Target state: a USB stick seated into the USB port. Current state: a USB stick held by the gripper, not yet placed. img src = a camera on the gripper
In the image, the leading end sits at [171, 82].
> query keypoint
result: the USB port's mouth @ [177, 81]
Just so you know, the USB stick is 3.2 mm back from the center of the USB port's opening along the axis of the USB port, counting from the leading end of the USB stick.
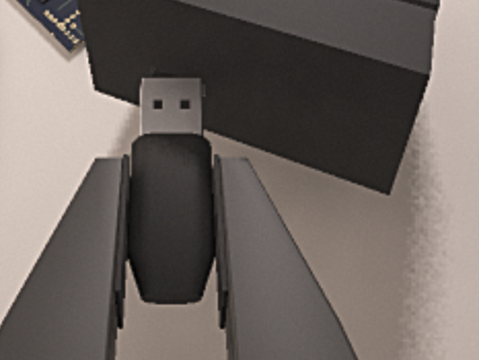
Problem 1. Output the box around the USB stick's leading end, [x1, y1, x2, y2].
[141, 76, 201, 88]
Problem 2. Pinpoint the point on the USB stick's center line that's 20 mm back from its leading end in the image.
[171, 187]
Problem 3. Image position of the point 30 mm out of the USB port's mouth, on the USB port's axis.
[117, 229]
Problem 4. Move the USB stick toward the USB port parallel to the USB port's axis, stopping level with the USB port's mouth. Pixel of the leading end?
[176, 69]
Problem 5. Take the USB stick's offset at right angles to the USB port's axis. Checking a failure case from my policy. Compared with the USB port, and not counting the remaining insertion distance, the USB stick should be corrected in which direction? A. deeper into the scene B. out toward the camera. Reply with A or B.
A
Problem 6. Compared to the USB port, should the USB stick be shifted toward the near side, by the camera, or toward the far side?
Toward the far side, 4.3 mm.
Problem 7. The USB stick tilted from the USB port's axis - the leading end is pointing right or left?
Left
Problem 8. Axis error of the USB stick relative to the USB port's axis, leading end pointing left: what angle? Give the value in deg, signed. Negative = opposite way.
21
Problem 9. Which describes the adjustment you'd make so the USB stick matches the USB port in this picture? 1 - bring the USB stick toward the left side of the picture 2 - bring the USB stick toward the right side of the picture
2
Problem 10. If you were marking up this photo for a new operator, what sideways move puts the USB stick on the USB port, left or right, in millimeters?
Right, 1.1 mm
